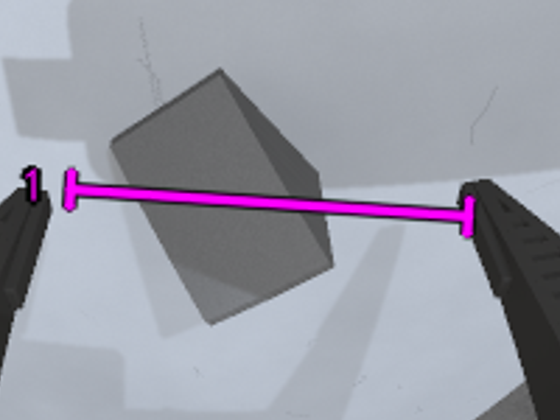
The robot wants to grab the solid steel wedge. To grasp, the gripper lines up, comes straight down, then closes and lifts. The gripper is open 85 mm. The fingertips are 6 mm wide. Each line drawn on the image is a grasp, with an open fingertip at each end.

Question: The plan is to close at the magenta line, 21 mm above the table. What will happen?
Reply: It slips out of the fingers as they lift.
